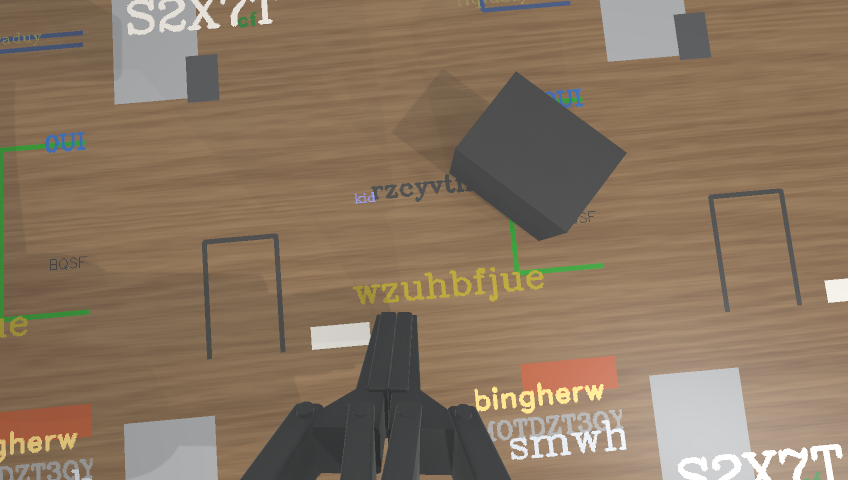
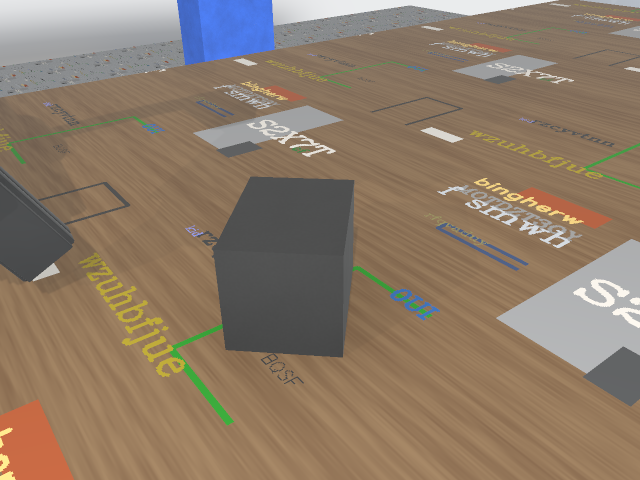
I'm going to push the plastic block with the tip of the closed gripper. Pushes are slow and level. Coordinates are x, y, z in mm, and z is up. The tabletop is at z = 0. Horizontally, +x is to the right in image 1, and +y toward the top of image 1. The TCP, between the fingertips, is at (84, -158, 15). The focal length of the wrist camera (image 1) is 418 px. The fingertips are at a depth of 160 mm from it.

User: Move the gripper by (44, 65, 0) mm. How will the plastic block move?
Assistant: It slides, and turns clockwise by about 15° (seen from above).

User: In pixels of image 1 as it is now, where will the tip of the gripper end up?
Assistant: (509, 167)

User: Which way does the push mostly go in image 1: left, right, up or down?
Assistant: up

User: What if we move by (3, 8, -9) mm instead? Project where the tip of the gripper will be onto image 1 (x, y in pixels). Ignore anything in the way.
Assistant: (405, 311)

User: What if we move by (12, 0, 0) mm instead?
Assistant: (428, 334)

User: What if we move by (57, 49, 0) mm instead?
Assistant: (541, 208)

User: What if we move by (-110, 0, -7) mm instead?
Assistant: (124, 331)

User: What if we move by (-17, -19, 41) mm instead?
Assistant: (328, 424)
